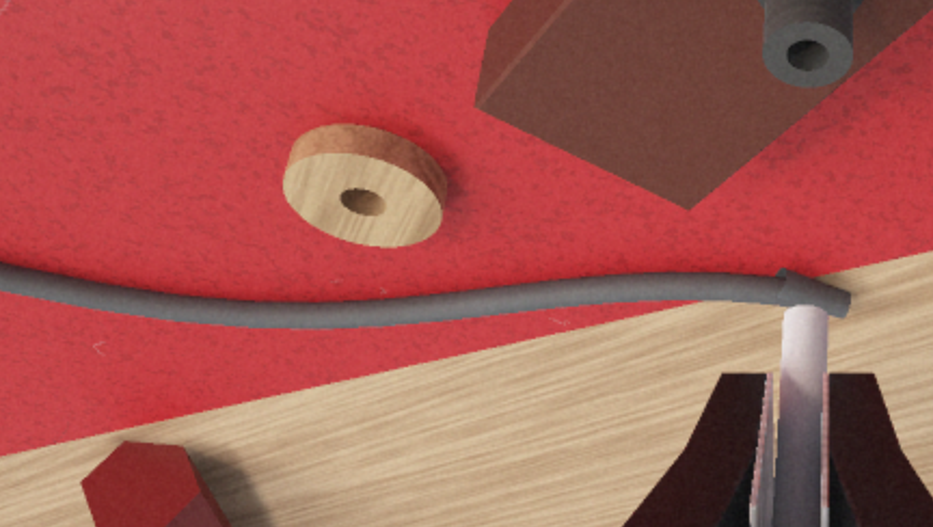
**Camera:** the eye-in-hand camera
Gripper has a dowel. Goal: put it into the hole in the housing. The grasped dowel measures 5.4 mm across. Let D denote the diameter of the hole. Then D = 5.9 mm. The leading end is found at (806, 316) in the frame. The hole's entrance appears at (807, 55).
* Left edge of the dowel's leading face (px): (783, 315)
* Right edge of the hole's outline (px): (829, 56)
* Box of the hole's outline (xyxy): [786, 40, 829, 70]
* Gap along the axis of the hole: 43 mm
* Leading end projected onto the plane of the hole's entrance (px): (813, 51)
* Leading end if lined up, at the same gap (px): (800, 320)

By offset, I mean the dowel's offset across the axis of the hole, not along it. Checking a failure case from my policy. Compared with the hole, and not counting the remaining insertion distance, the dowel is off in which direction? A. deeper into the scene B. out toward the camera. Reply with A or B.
B

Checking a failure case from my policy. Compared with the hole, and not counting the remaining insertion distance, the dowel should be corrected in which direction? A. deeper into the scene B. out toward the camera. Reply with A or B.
A

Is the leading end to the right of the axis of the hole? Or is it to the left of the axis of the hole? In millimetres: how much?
Right, 1 mm

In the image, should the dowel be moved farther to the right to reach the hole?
No

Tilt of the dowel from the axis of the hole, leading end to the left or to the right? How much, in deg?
Right, 1.0 degrees

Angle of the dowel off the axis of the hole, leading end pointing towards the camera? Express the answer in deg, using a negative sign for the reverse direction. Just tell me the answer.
2.5

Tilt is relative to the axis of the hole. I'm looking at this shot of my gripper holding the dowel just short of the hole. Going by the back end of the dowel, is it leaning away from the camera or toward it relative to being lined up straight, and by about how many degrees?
Away from the camera, 2.5°
